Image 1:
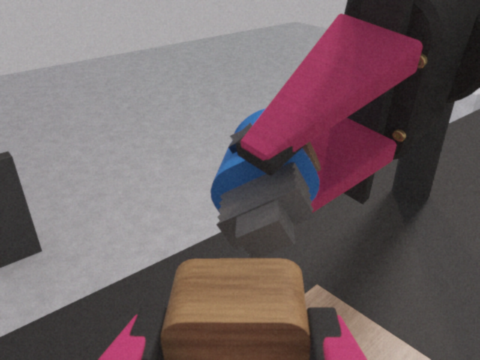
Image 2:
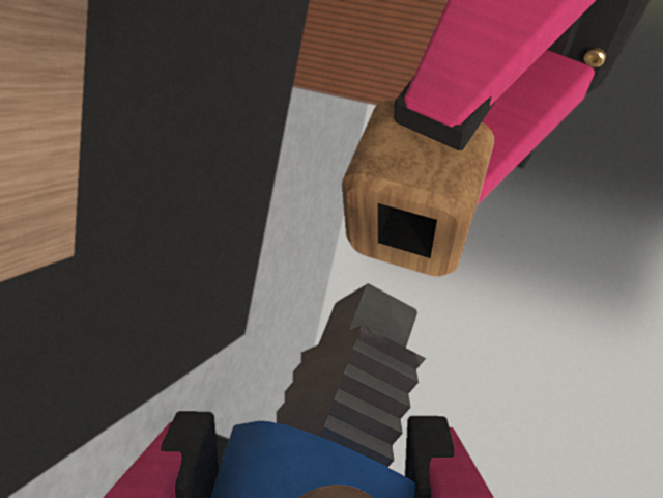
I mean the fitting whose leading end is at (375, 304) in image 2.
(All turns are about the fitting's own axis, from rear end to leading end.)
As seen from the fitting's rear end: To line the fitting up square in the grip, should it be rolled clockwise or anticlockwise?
Anticlockwise
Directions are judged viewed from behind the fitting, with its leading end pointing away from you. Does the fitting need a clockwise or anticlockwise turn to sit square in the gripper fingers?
Anticlockwise
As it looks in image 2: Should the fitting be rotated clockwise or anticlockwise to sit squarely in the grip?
Anticlockwise
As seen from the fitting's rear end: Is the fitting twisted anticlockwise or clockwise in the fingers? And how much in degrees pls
Clockwise, 25°
